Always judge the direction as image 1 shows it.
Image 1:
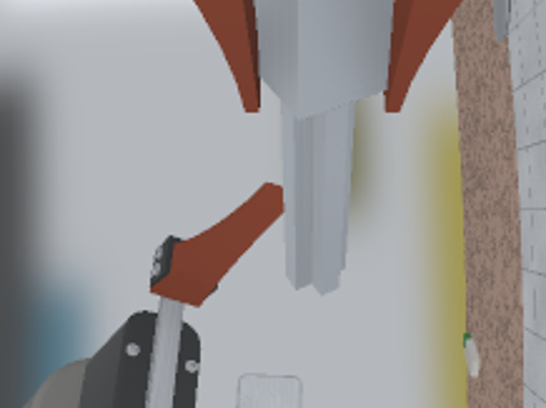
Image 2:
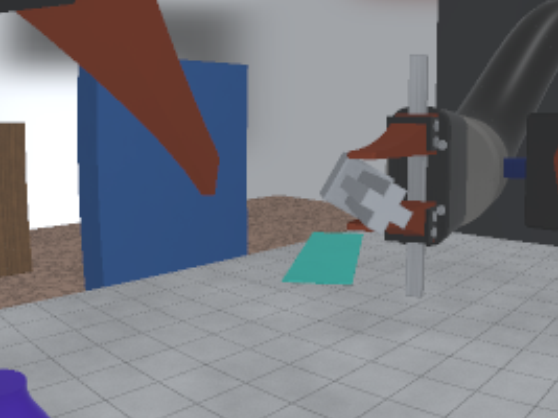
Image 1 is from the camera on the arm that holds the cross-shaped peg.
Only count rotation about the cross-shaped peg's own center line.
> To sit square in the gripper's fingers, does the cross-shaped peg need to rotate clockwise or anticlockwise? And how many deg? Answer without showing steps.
Clockwise, 29 deg

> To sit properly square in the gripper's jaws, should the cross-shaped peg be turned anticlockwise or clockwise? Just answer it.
Clockwise
